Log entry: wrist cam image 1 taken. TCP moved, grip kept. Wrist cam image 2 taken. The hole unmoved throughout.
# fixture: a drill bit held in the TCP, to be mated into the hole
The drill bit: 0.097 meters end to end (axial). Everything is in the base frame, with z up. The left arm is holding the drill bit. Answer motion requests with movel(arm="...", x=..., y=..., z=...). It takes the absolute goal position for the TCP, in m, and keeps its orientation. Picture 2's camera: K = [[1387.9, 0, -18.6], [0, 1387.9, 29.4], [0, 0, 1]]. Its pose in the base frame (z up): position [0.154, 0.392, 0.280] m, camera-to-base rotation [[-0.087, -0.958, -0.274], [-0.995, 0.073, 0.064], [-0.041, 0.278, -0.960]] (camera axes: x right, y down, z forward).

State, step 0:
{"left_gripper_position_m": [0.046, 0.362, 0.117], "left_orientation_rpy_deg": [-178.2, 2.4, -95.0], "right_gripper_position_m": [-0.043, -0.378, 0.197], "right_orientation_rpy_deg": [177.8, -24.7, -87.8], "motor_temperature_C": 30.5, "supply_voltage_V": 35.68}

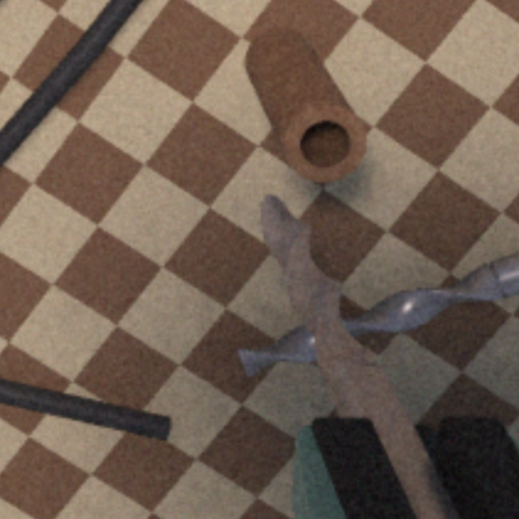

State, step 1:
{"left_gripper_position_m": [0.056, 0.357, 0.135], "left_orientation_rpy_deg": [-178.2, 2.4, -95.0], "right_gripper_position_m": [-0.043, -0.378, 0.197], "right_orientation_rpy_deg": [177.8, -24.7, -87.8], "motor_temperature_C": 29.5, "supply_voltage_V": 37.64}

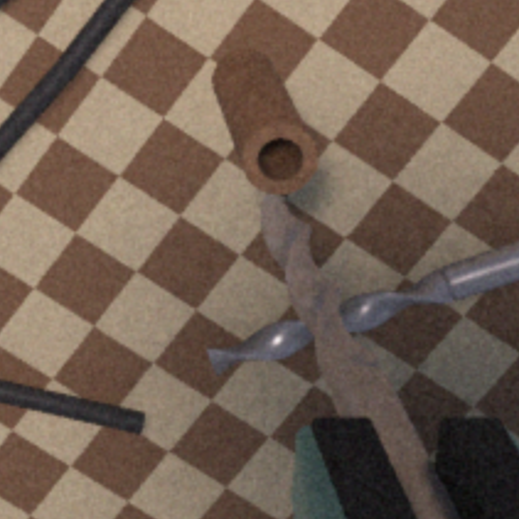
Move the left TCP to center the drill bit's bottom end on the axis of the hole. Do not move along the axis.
movel(arm="left", x=0.058, y=0.354, z=0.135)
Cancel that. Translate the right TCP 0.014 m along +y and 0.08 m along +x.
movel(arm="right", x=0.037, y=-0.364, z=0.197)
